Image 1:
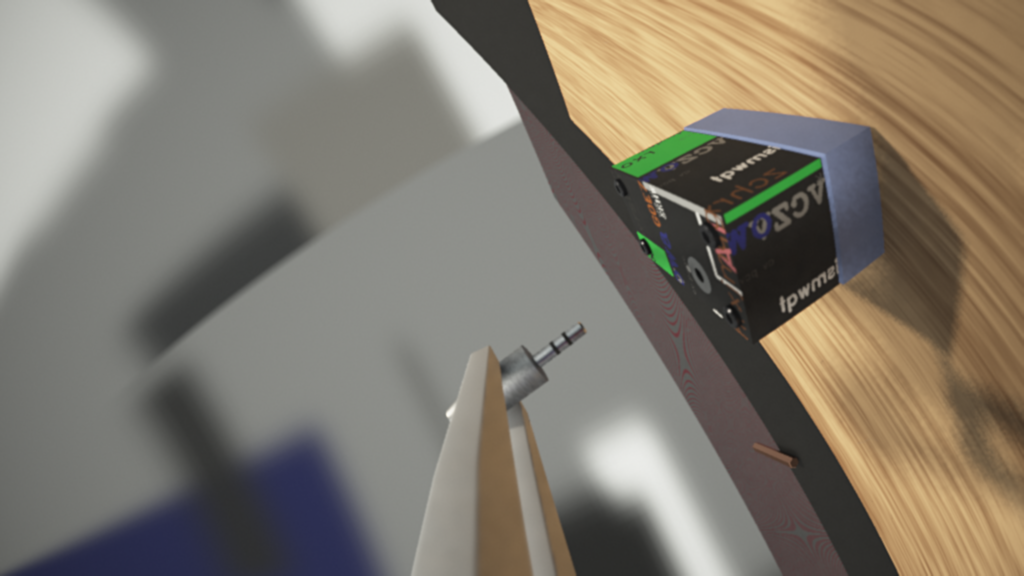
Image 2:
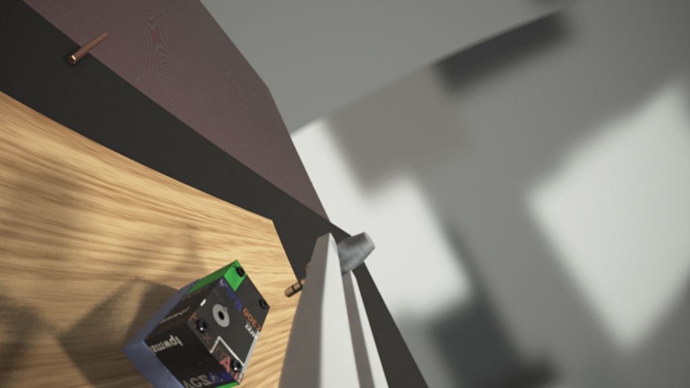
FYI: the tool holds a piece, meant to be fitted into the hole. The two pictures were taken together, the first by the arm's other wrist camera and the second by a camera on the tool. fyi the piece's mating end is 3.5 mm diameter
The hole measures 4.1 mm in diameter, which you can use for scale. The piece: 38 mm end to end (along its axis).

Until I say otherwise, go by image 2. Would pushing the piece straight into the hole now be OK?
Not yet. Tilt the piece's rear end 6° toward the bottom of the picture and 7° to the far side, pivoting on its tip. Move the piece 3 mm toward the top of the picture and 2 mm to the near side. Then slide it straight in.
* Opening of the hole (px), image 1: (699, 275)
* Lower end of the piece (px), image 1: (583, 326)
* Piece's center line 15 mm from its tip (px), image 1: (531, 365)
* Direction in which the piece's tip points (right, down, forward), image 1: [0.79, -0.61, -0.06]
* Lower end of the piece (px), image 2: (286, 294)
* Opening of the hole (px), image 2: (221, 315)
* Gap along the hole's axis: 31 mm
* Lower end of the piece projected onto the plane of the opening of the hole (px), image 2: (226, 321)
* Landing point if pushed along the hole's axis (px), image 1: (695, 263)

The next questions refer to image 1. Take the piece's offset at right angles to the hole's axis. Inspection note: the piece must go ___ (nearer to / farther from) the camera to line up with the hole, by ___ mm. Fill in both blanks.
Farther from, 1 mm

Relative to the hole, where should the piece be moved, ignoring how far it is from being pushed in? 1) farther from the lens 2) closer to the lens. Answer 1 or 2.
1
